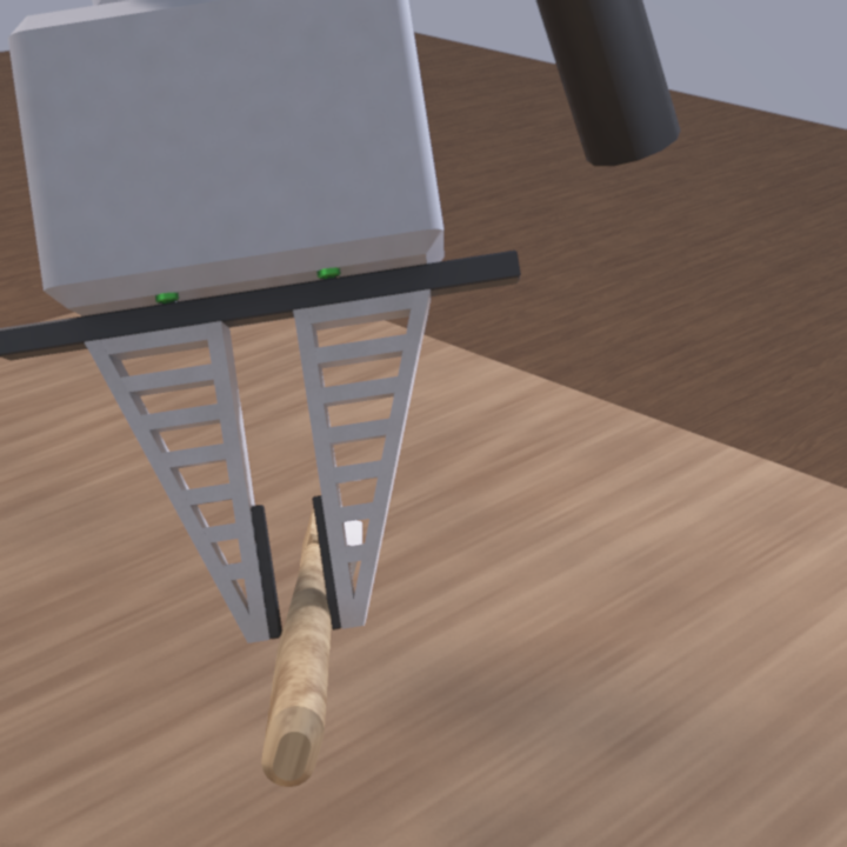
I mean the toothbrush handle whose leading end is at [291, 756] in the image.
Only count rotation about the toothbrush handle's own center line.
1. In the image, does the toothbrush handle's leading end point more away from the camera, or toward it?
Toward
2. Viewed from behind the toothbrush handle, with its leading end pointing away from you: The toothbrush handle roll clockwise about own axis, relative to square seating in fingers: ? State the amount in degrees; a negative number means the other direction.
-24
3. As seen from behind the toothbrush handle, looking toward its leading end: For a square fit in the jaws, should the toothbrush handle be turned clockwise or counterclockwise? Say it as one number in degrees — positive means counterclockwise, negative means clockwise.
-24
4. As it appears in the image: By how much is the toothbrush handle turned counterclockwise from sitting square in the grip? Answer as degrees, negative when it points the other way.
-24
